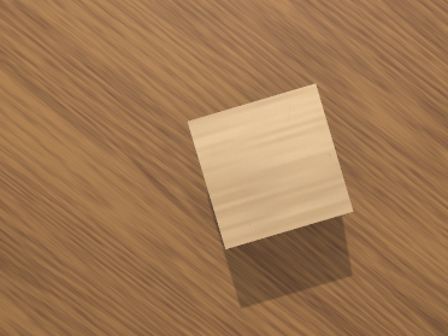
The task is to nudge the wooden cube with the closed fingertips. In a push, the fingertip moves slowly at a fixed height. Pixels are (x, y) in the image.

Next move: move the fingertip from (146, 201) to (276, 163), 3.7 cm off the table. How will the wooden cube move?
It slides along with almost no turn.
